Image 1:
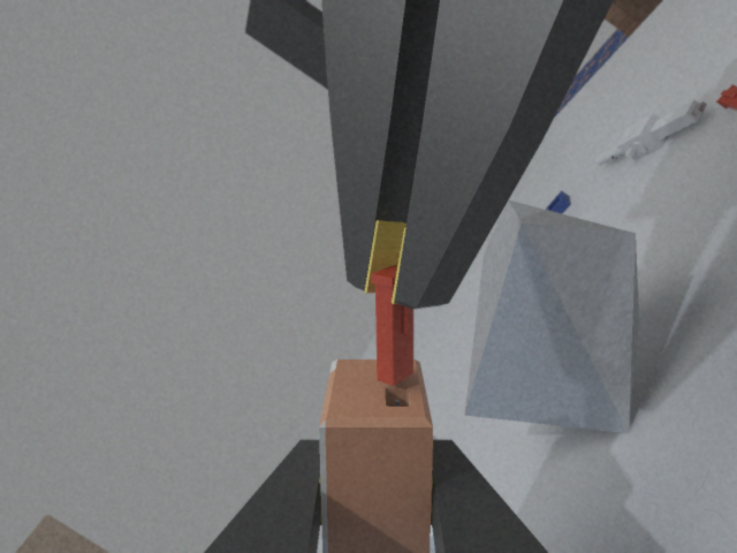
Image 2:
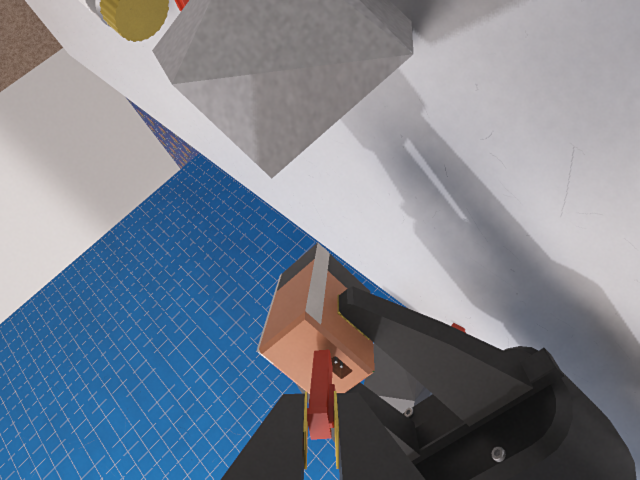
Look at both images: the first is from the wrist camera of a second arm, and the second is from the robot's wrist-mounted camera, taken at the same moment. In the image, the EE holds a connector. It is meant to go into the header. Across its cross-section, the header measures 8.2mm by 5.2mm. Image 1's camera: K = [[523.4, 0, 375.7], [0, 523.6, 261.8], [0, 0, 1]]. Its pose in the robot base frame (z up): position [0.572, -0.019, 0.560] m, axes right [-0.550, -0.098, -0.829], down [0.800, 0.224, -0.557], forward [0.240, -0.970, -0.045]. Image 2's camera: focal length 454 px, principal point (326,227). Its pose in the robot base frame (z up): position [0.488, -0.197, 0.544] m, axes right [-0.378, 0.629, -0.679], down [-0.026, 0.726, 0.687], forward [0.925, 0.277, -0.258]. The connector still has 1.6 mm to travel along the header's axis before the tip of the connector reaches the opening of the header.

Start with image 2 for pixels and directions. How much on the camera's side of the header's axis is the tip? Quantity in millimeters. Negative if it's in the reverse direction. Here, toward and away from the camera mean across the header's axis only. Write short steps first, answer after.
Image 2: tip at (323,359), header at (338,367)
Image 1: tip at (395,376), header at (397,396)
Let g be the gap along the axis, d the offset away from image 2's camera, and s the offset to the right in image 2
s ≈ -4.9 mm
In image 2 it looks -2.2 mm out along the axis: 0.65 g + 0.76 d + 0.02 s = -2.2
In image 1 it looks 4.4 mm out along the axis: 0.89 g - 0.32 d - 0.33 s = 4.4
Solving: g = 1.6 mm, d = -4.2 mm
Answer: 4.2
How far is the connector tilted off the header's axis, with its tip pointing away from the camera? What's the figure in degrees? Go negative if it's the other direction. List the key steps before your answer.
If it were straight, the connector would be seen about 40° from end-on
It's seen about 42° from end-on
Its rear end leans 42 - 40 = 2° further from the camera, so its tip points nearer to the camera
Answer: -2
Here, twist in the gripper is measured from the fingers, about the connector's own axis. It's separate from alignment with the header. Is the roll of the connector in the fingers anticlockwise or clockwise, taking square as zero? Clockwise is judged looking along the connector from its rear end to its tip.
anticlockwise
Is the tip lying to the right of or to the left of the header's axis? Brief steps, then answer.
Tip at (323,359), header at (338,367)
Gap along the axis ≈ 1.6 mm
Pushed straight in, it lands at (323,355)
Its miss has a component of 15.6 px to the left
Scale that way ≈ 3.16 px/mm
Offset = 15.6 / 3.16 = 4.9 mm
Answer: left
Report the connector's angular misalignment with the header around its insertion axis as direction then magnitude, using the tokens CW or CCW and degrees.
CW 38
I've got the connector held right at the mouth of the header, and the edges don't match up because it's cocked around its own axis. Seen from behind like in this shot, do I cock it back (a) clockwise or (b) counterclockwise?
b
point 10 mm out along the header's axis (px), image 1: (397,353)
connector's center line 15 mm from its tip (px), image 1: (395,314)
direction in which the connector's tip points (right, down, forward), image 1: [0.02, 0.96, 0.27]
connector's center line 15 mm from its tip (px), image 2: (320,396)
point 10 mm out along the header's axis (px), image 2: (337,390)
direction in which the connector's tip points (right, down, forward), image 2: [0.04, -0.44, 0.90]
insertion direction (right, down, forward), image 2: [0.06, -0.40, 0.91]
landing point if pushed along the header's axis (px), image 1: (395,383)
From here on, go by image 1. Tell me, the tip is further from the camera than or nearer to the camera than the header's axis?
further
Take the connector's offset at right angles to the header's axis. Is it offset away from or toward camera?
Away
